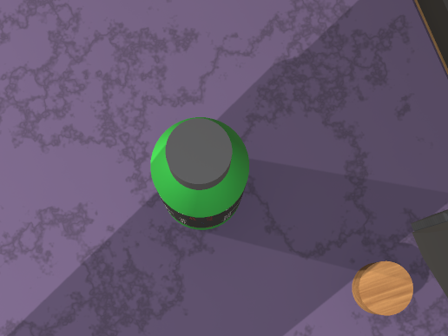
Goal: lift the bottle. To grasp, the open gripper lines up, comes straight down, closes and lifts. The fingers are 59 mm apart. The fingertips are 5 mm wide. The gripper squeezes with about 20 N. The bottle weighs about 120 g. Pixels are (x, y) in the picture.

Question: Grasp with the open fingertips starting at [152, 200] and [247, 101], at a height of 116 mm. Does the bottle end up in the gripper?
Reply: Yes.
